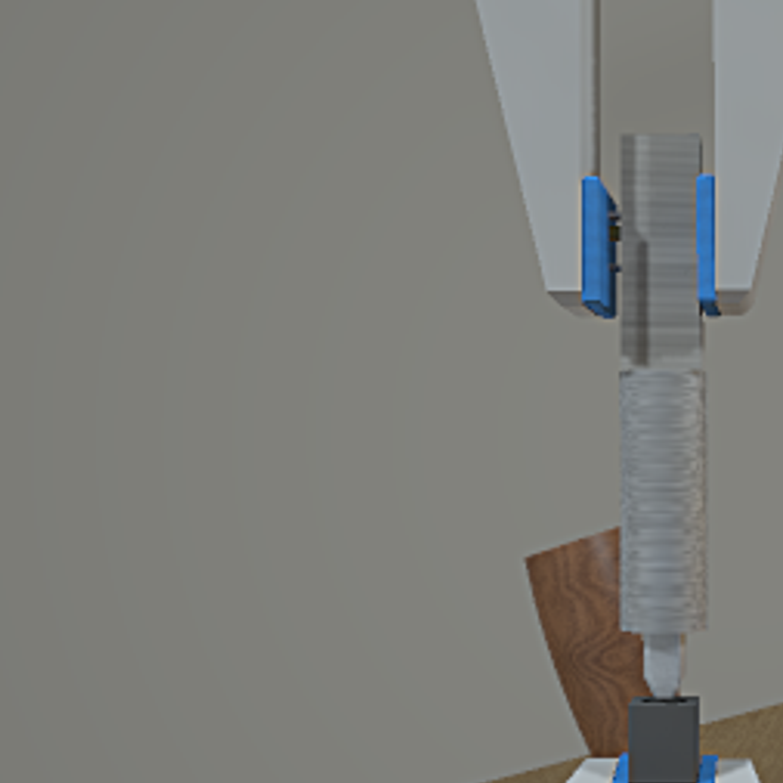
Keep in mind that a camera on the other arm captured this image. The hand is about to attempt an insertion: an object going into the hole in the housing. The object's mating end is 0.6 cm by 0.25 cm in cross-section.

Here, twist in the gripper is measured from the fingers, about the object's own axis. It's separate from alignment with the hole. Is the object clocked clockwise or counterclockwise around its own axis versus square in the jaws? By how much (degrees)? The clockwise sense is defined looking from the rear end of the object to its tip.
Hard to tell from this view: probably between 10° clockwise and 24° counterclockwise. I'd look again from closer, or from another side.

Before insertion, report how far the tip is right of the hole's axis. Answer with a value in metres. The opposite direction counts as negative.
0.000

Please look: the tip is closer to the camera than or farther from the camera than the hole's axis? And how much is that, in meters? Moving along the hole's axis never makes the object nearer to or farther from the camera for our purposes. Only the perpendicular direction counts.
0.000 m

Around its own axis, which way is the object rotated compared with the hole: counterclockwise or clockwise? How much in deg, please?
Unclear from this view: probably between 12° clockwise and 22° counterclockwise. I'd look again from closer, or from another side.

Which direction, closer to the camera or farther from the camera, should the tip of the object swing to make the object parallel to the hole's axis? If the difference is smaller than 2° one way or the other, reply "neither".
neither
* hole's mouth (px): (664, 700)
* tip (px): (664, 697)
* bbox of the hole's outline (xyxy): [642, 698, 686, 703]
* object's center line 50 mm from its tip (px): (662, 343)
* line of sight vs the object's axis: 76°
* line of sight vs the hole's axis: 76°

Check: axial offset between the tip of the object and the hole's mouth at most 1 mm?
yes
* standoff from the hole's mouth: 0.000 m
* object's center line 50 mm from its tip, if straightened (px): (662, 343)
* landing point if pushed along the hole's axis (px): (664, 700)
